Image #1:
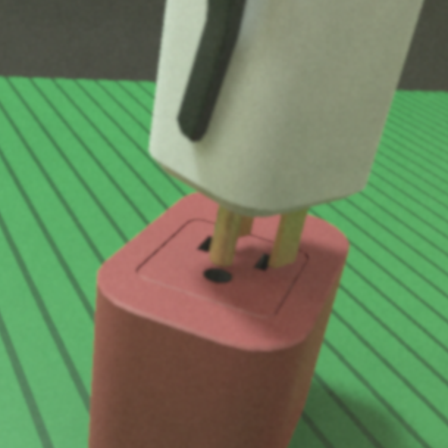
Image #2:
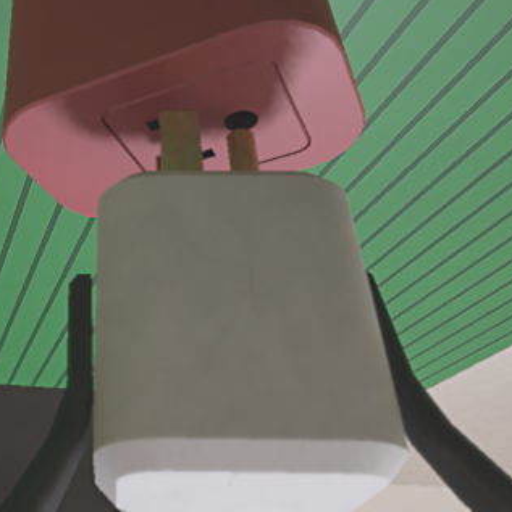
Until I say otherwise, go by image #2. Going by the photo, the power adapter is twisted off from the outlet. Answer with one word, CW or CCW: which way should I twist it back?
CCW
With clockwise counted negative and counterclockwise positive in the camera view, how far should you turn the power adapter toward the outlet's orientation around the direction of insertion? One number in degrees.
+26°
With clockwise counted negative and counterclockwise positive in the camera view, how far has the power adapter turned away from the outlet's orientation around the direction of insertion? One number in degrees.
-26°
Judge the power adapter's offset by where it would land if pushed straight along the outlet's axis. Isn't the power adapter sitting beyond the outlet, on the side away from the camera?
No
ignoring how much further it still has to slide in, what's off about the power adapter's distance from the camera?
it's too close
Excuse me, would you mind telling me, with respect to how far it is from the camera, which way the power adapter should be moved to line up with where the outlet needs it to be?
Farther from the camera
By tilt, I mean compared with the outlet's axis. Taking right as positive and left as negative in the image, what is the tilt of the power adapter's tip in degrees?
2°
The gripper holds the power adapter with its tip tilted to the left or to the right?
The tip is tilted to the right.
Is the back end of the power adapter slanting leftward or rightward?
It slants leftward.
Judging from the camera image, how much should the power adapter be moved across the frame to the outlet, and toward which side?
0.7 mm toward the right
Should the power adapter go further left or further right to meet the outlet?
right
